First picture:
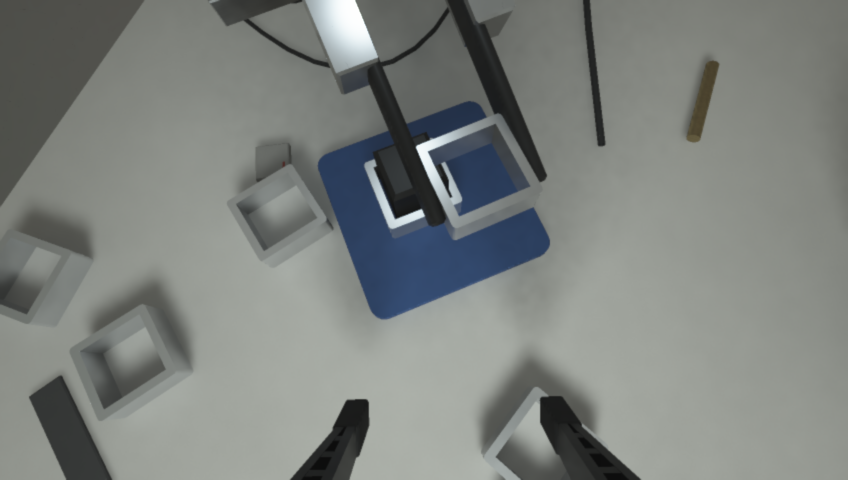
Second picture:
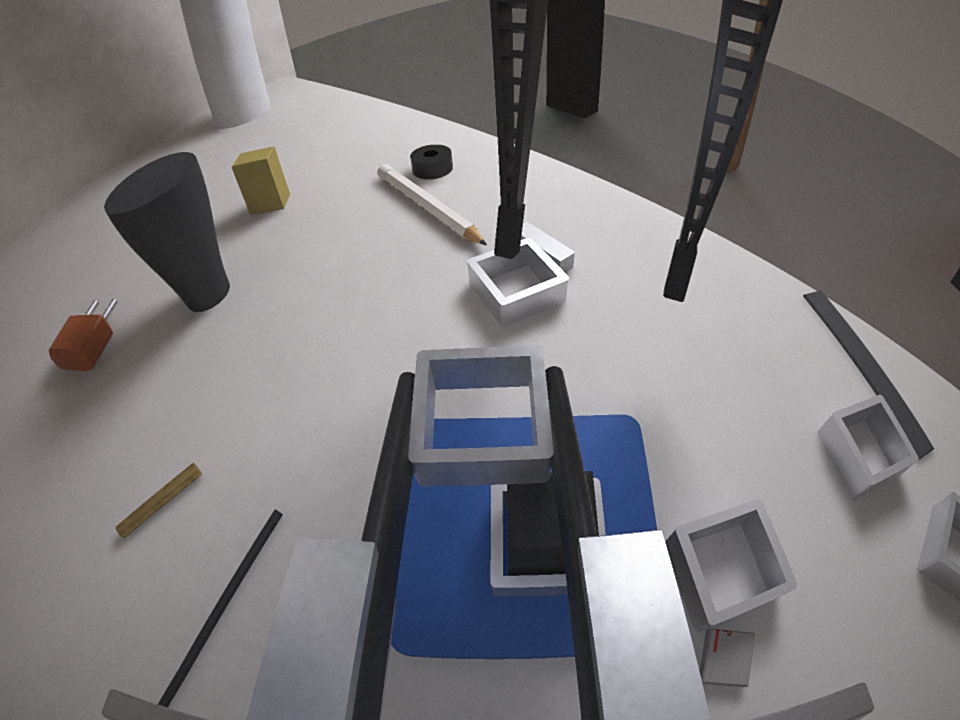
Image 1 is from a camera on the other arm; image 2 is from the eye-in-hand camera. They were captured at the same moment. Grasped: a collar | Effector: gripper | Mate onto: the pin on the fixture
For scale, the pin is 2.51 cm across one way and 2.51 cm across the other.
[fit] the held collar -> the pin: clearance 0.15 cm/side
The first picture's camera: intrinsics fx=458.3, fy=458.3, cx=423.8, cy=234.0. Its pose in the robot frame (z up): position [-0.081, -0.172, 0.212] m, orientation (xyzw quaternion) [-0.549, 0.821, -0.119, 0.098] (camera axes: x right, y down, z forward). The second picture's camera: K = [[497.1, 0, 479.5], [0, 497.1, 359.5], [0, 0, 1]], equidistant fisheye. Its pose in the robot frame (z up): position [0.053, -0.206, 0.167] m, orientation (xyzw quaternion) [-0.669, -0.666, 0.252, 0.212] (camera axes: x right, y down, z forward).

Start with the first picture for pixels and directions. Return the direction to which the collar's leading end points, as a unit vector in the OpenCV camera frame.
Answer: [0.03, 0.30, 0.95]

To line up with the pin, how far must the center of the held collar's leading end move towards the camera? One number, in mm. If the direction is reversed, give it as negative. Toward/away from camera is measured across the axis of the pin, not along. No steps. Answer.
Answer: -13

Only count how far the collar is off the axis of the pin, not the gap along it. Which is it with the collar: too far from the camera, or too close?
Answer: Too close to the camera, 13 mm.

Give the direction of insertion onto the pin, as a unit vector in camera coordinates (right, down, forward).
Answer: [0.03, 0.30, 0.95]

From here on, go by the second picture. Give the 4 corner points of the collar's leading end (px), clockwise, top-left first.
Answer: (424, 380), (540, 376), (549, 482), (417, 486)

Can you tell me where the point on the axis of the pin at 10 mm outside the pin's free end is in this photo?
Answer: (555, 496)

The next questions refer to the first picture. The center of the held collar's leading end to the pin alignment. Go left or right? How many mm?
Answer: 26 mm left

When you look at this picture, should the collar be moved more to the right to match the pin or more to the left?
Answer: left

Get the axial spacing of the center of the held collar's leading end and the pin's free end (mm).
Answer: 8

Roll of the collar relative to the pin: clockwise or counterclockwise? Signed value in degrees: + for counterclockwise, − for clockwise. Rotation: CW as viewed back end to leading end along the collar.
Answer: 1.3

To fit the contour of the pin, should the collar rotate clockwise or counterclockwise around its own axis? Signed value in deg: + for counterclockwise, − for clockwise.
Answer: -1.3

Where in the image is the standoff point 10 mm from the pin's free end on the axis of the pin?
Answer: (408, 152)

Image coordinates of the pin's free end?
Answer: (410, 163)

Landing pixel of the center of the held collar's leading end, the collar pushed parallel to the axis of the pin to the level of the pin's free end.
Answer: (473, 192)

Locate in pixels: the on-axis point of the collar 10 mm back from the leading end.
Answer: (477, 174)

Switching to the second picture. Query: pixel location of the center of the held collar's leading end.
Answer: (482, 428)

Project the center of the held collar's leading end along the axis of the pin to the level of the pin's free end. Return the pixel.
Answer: (483, 441)

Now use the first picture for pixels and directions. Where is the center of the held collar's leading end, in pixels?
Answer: (475, 184)

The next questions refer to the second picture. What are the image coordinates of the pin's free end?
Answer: (552, 510)

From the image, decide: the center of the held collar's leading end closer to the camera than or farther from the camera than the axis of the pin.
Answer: farther
